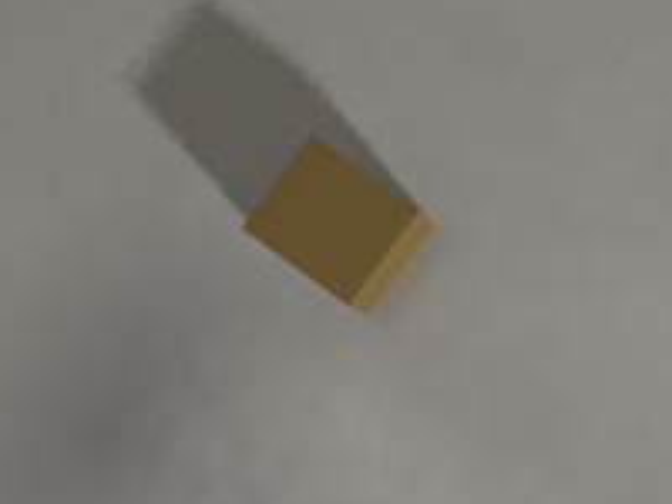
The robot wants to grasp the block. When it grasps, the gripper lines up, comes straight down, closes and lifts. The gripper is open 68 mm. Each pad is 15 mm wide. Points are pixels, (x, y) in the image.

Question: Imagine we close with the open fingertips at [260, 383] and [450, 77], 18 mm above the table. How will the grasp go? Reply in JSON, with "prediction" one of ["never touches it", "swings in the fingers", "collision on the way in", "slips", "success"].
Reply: {"prediction": "success"}
